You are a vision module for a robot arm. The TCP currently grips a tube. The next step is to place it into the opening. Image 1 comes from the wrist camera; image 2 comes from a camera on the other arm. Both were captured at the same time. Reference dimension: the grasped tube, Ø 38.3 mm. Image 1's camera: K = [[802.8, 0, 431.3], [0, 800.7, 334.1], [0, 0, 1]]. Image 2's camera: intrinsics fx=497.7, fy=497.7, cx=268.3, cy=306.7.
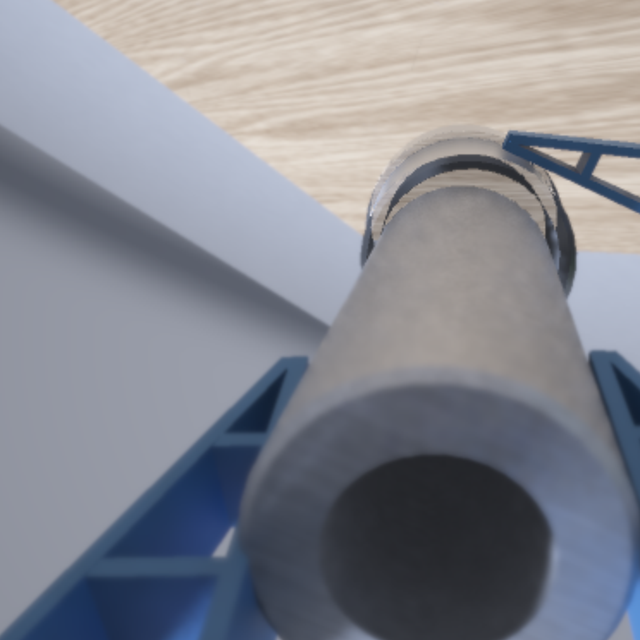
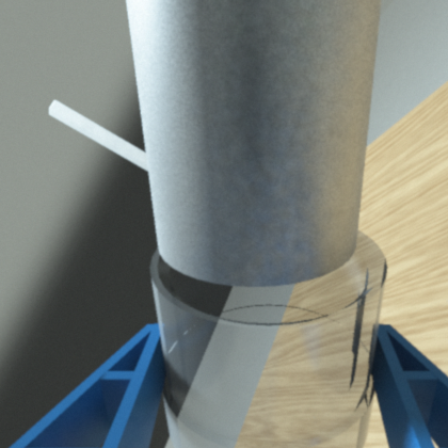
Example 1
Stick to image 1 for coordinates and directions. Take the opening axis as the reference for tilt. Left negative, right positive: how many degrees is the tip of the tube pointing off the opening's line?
3°
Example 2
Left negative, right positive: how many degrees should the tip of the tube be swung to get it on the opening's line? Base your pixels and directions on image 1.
-3°
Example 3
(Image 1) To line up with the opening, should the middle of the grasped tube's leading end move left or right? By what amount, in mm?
right, 1.7 mm
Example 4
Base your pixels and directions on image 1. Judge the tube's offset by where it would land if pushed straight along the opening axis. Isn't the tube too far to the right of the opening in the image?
No
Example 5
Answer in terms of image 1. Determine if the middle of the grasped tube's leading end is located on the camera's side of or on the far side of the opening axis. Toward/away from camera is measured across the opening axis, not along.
far side
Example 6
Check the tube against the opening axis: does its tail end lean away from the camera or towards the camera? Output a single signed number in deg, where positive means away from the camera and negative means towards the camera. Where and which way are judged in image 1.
-1
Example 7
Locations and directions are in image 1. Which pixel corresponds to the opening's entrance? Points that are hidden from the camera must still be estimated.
[468, 263]
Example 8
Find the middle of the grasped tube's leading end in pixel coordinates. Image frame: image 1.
[461, 276]
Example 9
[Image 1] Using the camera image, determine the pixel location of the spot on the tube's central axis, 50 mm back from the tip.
[454, 362]
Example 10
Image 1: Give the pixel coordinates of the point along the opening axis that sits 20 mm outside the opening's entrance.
[471, 291]
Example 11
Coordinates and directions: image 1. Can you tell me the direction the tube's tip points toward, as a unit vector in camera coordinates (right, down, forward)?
[0.06, -0.33, 0.94]
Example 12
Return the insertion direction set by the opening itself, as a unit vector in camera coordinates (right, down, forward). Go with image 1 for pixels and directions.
[0.01, -0.35, 0.94]
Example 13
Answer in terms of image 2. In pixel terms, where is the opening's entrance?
[268, 257]
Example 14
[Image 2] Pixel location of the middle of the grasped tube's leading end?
[257, 238]
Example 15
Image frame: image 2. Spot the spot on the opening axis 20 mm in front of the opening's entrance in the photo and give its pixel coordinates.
[268, 158]
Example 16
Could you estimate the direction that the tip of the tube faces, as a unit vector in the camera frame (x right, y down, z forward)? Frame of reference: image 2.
[0.00, 0.85, 0.53]
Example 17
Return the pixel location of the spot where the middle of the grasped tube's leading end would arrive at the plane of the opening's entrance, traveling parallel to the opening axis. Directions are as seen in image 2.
[257, 255]
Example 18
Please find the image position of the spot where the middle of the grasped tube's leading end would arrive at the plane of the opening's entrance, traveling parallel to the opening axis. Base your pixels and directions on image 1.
[461, 271]
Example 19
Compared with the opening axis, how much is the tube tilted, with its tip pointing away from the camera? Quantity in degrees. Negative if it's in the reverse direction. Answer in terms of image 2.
-3
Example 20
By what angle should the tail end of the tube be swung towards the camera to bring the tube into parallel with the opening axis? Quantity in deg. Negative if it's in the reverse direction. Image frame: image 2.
3
